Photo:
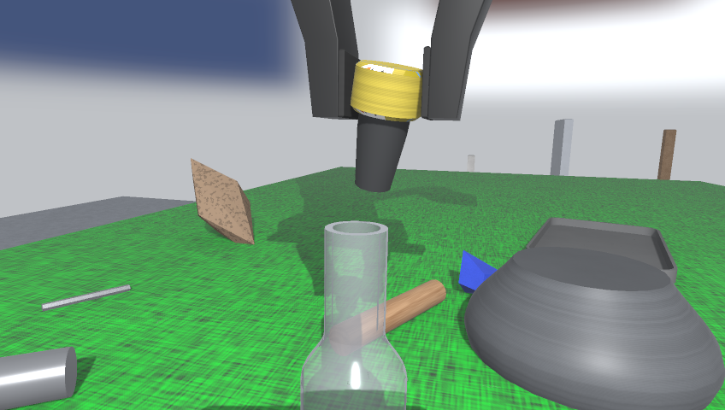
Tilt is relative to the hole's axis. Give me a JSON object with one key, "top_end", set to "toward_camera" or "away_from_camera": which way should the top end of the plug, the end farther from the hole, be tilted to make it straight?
{"top_end": "away_from_camera"}
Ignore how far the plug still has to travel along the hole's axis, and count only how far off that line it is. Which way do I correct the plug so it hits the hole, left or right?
left
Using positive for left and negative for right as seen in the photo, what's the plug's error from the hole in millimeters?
-4 mm
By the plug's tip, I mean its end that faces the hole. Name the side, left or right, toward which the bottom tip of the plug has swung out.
left
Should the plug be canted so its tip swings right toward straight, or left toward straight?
Right
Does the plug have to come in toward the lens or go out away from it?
out
